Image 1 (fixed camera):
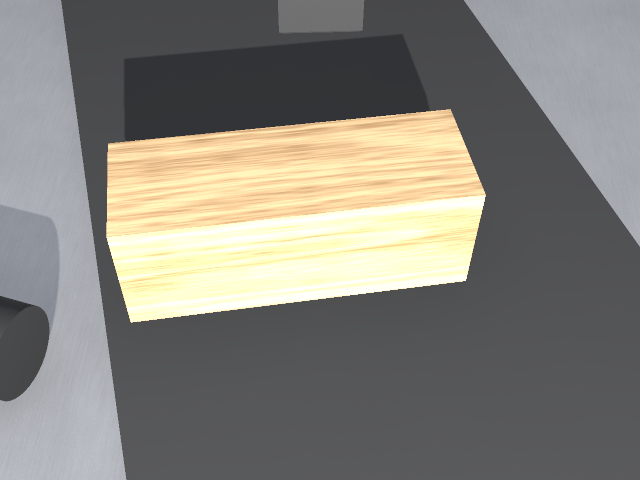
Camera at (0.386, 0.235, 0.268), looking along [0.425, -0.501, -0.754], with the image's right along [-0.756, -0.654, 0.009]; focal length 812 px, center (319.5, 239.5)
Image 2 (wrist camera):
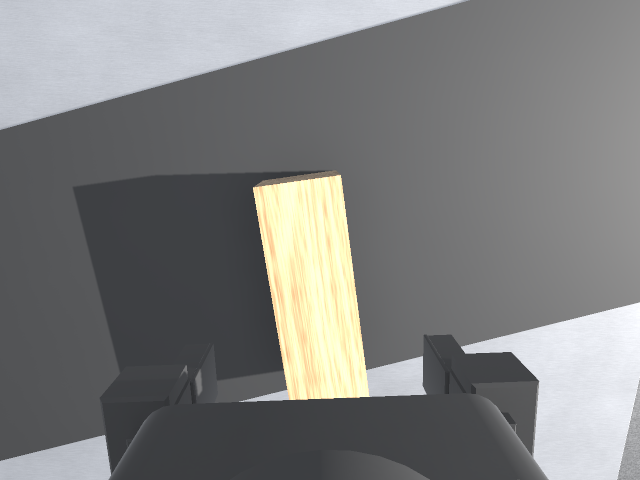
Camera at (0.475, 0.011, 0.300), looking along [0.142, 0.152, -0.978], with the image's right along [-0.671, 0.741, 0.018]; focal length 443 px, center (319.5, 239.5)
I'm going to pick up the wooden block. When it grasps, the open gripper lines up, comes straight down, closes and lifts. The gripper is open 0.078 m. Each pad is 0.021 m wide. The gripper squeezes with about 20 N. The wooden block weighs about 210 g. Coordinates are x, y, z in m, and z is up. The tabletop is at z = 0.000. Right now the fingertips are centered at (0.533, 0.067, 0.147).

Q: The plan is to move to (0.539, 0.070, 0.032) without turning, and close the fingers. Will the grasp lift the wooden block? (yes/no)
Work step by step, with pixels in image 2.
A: Open fingertips: (251, 288) and (375, 284)
Their height above the table: 0.032 m
Way in: clear.
The fingers overlap it by 0.019 m from their tips.
Width at the pads: 0.051 m
Once gripped, the pads press on it about 5° from head-on.
Weight: about 210 g
Center of mass: (314, 284), 0.002 m horizontally from the middle of where it's gripped
The pads can hold that.
Answer: yes
